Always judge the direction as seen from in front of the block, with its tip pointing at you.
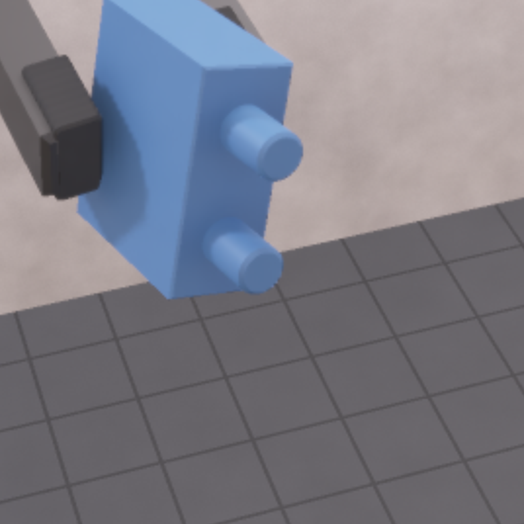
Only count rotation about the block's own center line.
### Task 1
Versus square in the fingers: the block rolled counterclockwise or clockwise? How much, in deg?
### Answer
clockwise, 17°

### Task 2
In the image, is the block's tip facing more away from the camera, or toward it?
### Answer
toward

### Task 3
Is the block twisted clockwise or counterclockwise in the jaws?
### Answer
clockwise
